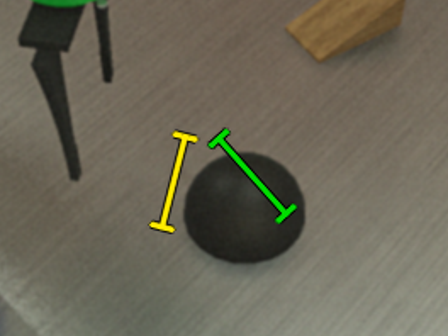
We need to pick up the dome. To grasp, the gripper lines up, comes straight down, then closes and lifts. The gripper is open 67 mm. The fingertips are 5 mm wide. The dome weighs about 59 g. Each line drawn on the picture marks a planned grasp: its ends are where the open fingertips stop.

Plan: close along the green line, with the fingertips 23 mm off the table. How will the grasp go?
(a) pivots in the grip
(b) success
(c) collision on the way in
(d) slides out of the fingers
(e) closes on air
d
